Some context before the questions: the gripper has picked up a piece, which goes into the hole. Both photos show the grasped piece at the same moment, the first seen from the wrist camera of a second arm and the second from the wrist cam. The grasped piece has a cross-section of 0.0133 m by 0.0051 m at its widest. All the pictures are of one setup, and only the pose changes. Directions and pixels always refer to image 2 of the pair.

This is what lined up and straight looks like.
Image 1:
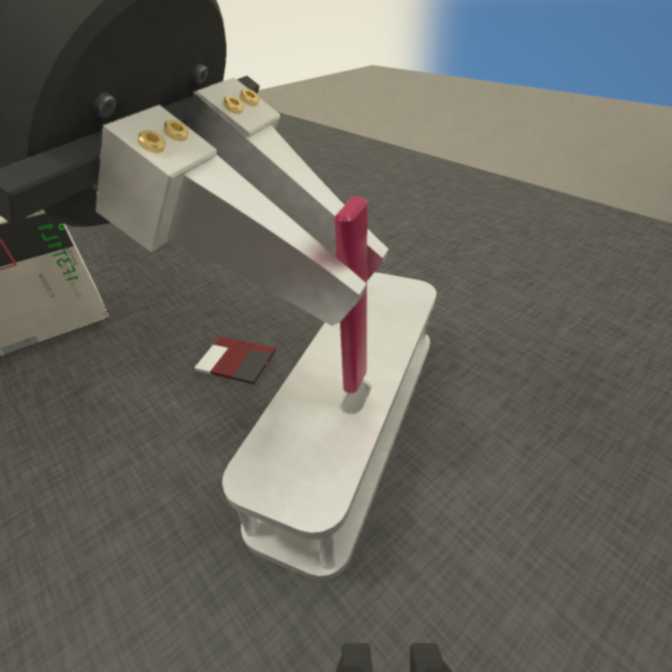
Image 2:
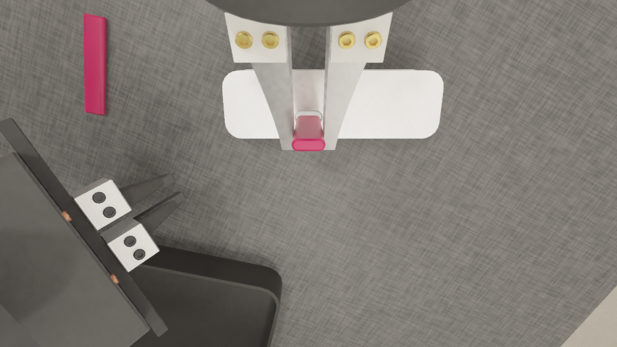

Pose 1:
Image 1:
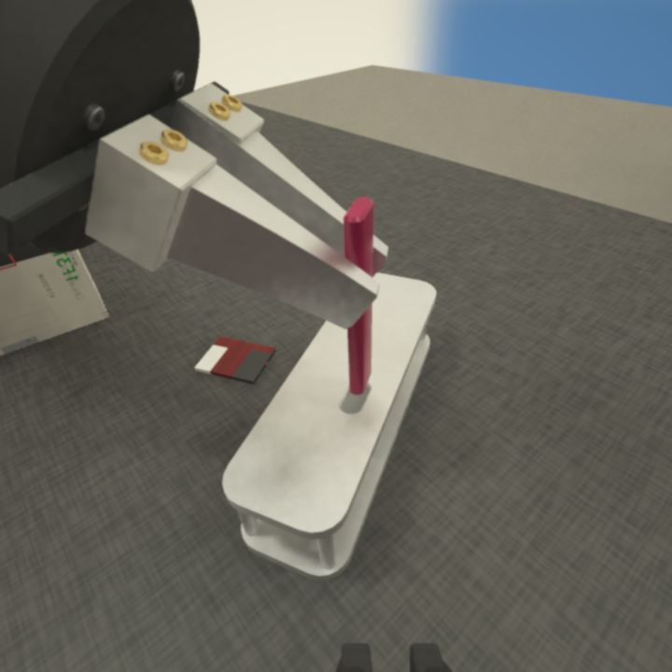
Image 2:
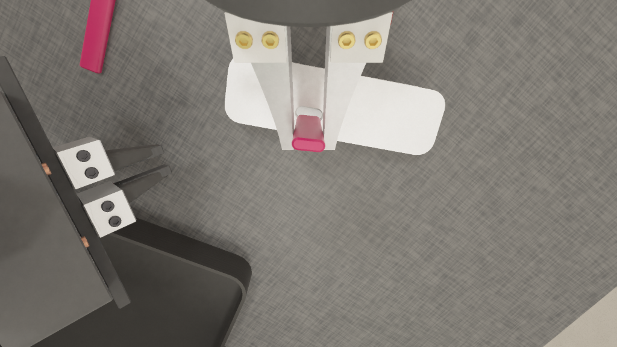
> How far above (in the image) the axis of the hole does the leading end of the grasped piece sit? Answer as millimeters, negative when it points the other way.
-1.9
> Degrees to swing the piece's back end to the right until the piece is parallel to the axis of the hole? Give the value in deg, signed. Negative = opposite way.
0.0
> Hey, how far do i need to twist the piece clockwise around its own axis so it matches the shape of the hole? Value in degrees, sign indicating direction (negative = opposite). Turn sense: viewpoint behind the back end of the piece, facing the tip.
4.4
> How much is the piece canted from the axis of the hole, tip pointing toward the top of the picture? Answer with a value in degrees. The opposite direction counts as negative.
0.0
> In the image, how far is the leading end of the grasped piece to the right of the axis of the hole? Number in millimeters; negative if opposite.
-0.4
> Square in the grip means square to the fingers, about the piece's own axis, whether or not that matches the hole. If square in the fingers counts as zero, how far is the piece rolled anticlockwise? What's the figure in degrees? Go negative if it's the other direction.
-6.0
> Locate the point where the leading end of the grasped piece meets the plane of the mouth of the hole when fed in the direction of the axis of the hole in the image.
(308, 117)
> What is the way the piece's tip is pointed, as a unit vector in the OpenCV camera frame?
[0.00, -0.32, 0.95]

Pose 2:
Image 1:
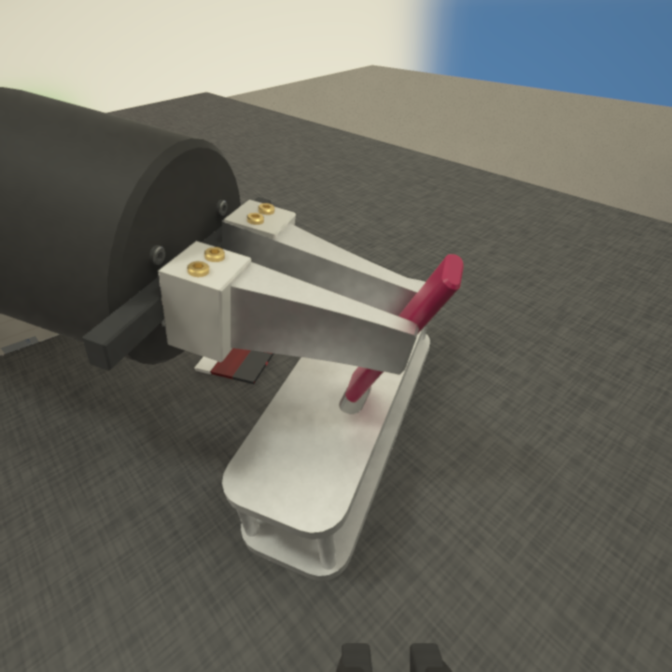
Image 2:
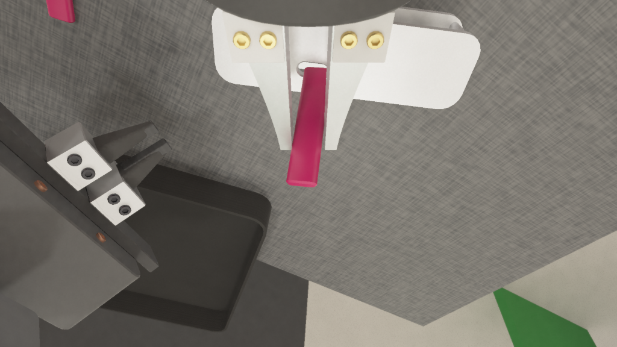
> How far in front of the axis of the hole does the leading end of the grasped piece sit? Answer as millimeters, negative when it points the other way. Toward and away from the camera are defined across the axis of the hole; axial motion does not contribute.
1.3
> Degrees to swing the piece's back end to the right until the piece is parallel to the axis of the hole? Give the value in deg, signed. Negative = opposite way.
1.5
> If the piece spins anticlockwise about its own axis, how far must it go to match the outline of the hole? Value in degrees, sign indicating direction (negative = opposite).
-6.7
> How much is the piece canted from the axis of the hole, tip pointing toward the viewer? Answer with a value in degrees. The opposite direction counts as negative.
26.9
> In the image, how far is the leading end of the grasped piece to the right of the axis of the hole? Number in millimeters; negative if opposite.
2.4
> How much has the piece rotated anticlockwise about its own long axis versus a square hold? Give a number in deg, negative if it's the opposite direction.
3.3
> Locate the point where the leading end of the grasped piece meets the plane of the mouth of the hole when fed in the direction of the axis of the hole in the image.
(317, 68)
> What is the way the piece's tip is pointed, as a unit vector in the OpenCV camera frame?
[0.13, -0.92, 0.38]

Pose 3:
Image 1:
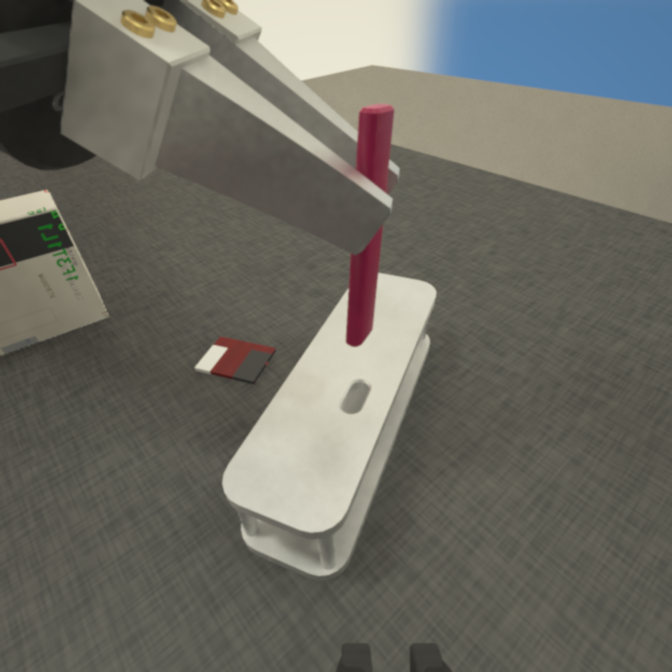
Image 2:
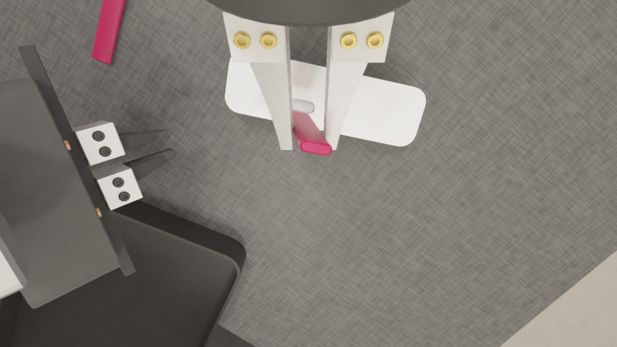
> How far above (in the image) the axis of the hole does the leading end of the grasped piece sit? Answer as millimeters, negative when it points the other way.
-1.8
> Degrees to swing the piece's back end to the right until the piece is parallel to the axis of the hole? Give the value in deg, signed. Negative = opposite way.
-8.3
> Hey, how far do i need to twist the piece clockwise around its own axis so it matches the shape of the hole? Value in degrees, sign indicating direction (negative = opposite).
-1.6
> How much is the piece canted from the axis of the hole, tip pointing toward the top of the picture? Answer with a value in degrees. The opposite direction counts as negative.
3.1
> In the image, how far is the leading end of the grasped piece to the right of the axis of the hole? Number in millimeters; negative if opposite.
-1.6
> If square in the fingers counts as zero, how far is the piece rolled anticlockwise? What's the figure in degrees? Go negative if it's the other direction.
-13.7
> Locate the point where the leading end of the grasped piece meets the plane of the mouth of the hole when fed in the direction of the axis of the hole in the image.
(299, 109)
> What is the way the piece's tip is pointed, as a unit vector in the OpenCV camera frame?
[-0.14, -0.36, 0.92]

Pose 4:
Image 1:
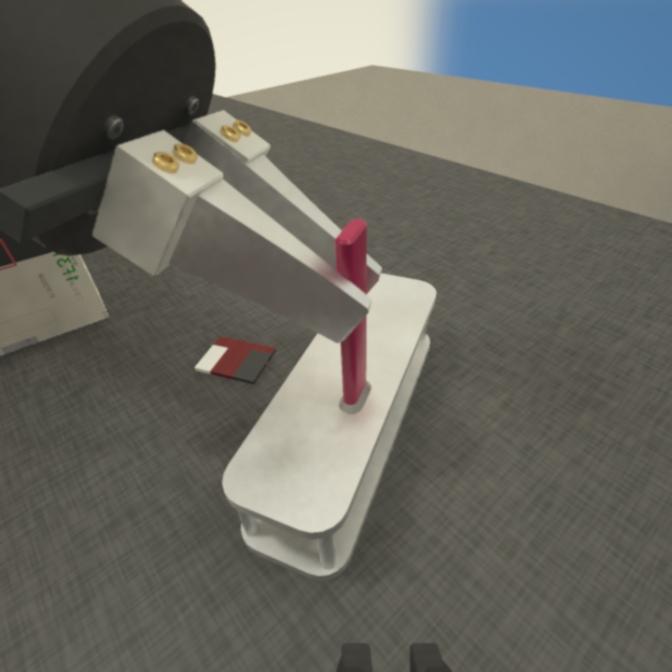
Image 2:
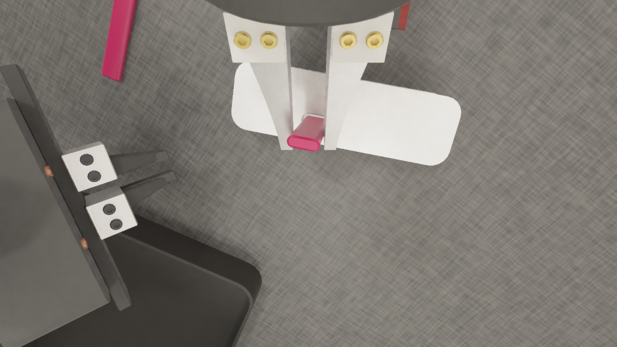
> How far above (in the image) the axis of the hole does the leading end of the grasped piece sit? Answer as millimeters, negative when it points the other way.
0.2
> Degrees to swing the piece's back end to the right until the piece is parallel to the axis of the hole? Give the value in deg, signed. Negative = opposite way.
0.0
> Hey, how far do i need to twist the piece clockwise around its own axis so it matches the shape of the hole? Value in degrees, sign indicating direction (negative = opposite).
0.0
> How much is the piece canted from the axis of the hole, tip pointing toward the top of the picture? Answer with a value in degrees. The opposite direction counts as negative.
0.0
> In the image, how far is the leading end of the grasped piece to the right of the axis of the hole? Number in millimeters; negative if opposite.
0.4
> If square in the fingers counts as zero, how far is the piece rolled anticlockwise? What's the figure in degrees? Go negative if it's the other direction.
-9.9
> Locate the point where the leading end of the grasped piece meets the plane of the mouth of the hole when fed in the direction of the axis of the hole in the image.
(316, 121)
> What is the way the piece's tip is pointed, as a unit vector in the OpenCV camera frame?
[0.10, -0.29, 0.95]
